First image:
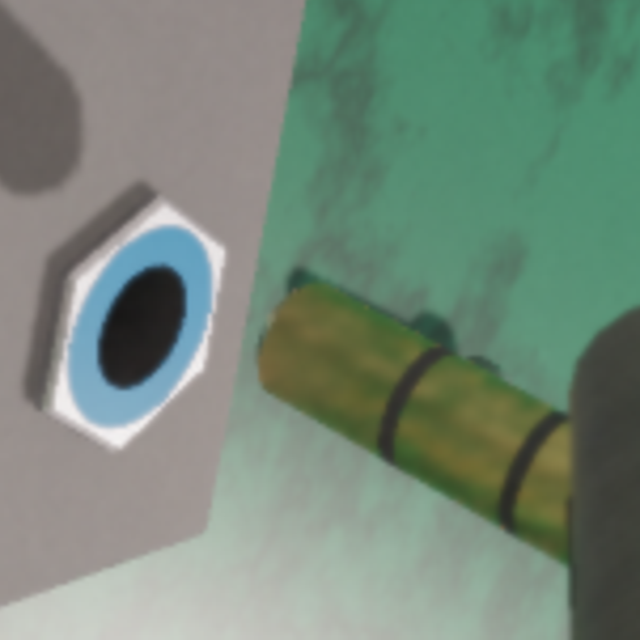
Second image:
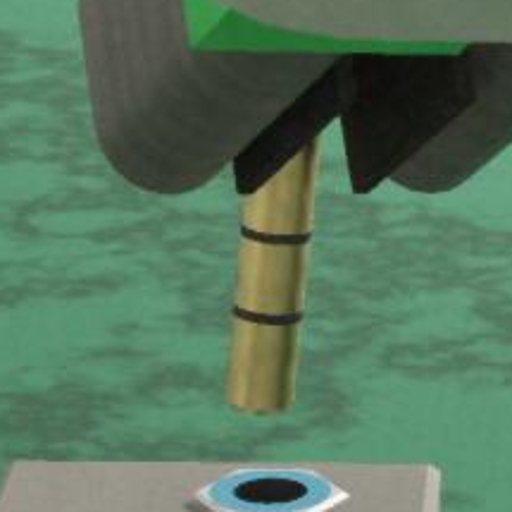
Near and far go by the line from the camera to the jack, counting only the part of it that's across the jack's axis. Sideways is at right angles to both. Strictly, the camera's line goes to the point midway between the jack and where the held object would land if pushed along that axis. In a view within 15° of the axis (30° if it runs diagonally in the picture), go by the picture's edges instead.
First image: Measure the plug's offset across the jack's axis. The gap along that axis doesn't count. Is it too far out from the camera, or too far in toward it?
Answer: Too far out from the camera, 2.9 mm.
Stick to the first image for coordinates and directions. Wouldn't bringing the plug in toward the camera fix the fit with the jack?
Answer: Yes
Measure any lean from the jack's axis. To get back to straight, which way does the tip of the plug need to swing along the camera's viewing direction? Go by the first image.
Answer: Away from the camera
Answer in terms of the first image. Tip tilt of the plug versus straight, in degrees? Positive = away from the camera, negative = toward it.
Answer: -5°
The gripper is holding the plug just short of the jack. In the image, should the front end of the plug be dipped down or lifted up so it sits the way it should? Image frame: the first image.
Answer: down
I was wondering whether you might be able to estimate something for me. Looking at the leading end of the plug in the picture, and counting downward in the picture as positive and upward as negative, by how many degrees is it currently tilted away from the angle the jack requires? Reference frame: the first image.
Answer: -4°
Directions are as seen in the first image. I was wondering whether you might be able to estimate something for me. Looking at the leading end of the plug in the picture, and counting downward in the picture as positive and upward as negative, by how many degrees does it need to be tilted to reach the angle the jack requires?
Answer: +4°
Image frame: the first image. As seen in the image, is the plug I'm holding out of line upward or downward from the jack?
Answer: upward
